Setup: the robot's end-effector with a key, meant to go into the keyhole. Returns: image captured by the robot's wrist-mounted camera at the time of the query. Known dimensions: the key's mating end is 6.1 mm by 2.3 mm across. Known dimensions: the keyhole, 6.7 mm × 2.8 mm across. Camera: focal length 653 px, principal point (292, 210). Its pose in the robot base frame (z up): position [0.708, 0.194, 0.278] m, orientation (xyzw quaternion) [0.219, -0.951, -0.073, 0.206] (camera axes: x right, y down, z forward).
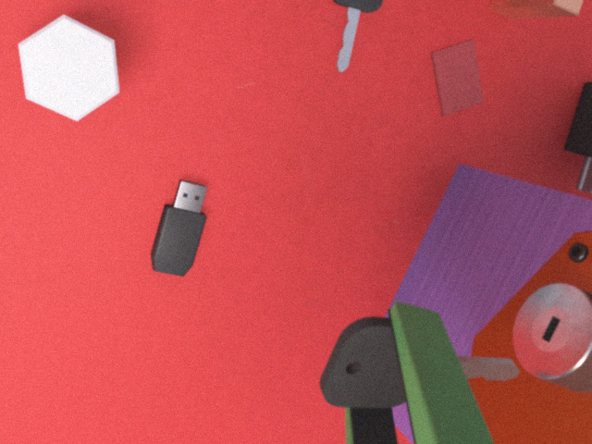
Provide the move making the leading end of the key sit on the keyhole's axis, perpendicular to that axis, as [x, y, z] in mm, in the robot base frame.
[0.3, -13.7, 0.8]

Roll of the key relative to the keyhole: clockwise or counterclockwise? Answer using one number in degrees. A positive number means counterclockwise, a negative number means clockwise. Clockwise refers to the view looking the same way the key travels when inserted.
-19

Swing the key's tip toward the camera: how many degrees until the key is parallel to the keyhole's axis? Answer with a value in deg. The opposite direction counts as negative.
-3

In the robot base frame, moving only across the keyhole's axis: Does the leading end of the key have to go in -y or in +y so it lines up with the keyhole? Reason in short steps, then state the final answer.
Move down in the image ≈ -13.5 mm, along [-0.02, 0.99, 0.13]
Move away from the camera ≈ -2.5 mm, along [0.00, 0.13, -0.99]
y: -13.5 × 0.99 + -2.5 × 0.13 = -13.7 mm
Answer: -y

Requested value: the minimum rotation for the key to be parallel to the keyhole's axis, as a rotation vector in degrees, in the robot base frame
[0, -1, -15]

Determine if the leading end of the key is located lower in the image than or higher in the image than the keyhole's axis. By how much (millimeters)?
13.5 mm lower

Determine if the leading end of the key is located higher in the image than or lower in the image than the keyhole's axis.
lower

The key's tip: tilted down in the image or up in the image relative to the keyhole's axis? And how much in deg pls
14° up

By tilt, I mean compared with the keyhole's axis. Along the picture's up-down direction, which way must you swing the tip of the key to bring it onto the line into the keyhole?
Downward

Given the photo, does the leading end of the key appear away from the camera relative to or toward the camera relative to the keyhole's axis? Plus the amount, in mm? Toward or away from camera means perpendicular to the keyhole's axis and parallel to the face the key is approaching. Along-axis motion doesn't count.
2.5 mm away

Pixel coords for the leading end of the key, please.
(516, 370)

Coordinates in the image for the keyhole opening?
(551, 329)

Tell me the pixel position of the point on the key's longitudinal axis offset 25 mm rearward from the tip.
(436, 367)

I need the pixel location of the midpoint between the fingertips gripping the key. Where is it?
(389, 357)

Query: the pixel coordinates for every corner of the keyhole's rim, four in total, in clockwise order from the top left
(553, 315), (560, 319), (549, 342), (541, 338)

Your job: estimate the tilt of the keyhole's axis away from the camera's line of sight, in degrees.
41

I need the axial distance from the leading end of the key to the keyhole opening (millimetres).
3.6
